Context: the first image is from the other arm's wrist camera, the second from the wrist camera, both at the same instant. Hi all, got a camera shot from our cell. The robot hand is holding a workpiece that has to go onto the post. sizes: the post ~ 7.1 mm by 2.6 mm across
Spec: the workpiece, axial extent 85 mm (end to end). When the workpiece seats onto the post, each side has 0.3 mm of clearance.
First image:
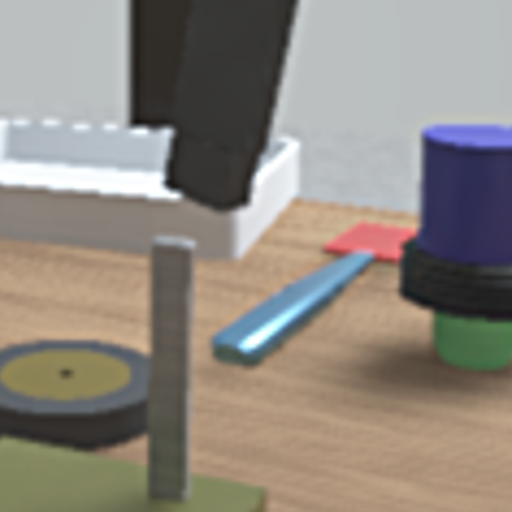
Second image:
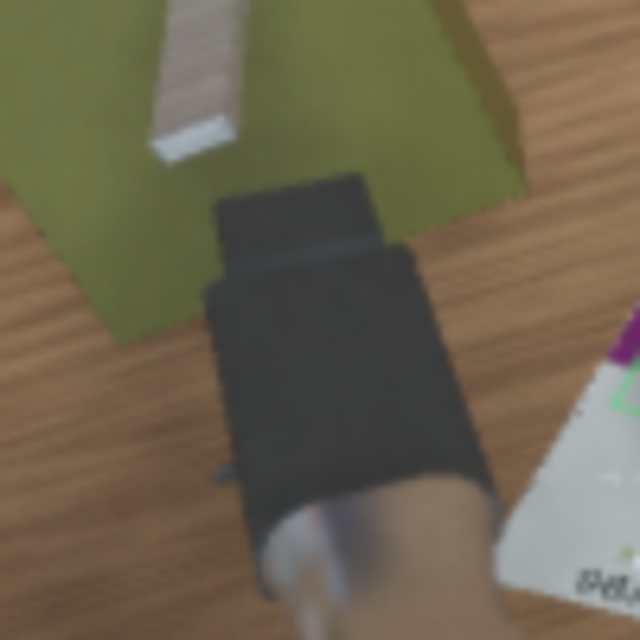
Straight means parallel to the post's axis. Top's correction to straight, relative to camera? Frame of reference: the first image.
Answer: 4° away from the camera.
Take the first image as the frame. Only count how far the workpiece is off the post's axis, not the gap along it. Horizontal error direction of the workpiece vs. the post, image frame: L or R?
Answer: R
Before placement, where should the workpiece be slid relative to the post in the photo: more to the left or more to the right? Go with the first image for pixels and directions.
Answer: It should be slid more to the left.
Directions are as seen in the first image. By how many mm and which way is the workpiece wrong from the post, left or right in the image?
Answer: 5.0 mm right
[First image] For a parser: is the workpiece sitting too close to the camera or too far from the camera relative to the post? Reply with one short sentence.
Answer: It is too close to the camera.
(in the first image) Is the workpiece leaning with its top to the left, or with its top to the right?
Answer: Top to the right
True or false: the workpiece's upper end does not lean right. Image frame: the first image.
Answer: false
